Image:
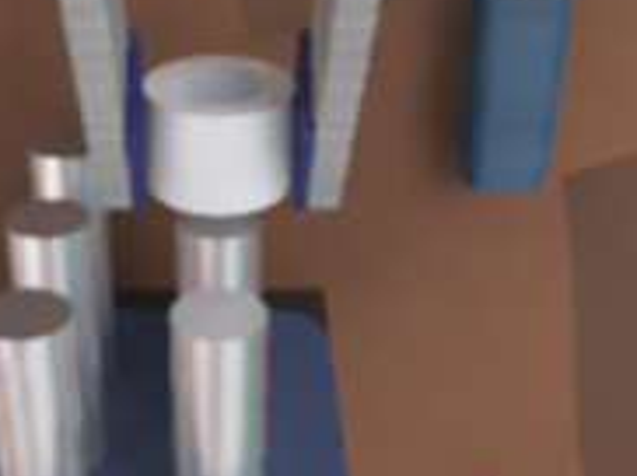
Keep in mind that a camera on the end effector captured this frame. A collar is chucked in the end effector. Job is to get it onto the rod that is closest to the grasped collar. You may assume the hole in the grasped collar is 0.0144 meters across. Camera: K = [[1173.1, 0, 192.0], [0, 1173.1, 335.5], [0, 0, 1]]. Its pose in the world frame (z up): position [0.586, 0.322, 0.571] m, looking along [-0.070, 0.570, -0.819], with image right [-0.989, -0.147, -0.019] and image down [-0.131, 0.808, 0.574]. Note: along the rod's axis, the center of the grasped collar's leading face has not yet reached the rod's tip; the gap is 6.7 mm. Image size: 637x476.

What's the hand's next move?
It's lined up and straight, so slide it straight on.
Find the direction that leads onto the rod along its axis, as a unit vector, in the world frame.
[-0.16, 0.99, 0.00]
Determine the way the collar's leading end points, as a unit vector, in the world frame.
[-0.16, 0.99, 0.00]
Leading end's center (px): (218, 180)
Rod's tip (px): (219, 217)
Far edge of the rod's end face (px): (219, 197)
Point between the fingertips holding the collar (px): (218, 160)
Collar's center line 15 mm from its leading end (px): (219, 87)
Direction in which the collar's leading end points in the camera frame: [0.01, 0.82, 0.57]
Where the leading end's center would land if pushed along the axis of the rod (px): (218, 219)
